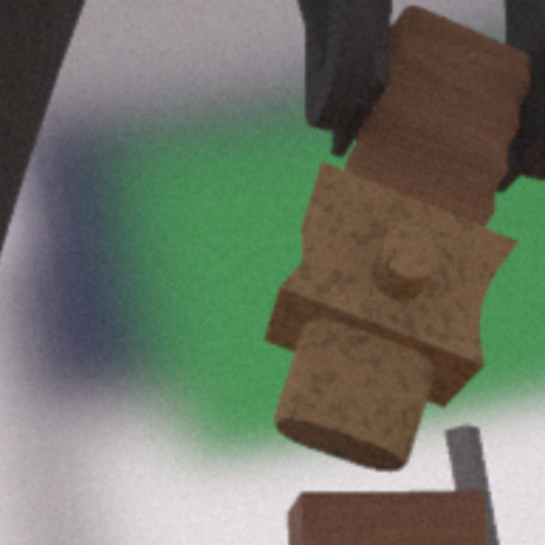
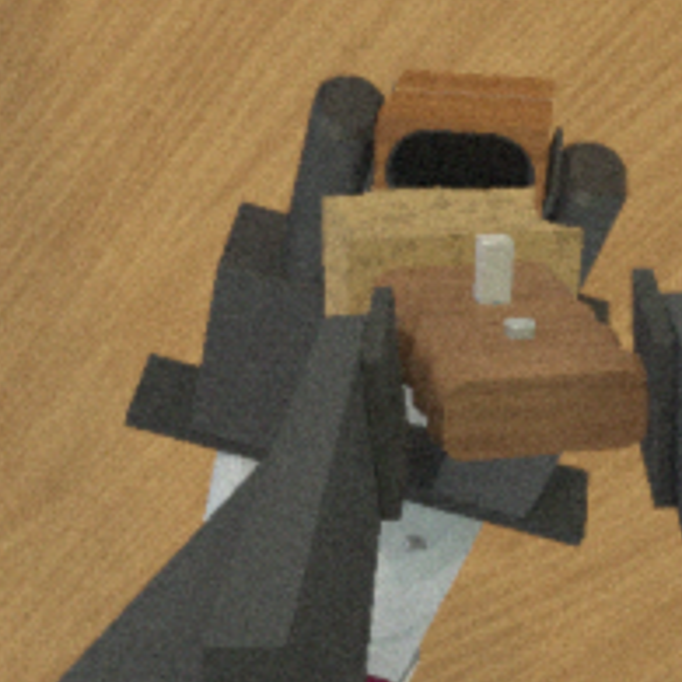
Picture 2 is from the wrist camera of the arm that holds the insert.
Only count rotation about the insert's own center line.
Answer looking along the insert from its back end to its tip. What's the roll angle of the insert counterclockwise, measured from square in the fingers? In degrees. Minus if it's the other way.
-7
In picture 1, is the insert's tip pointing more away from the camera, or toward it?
toward
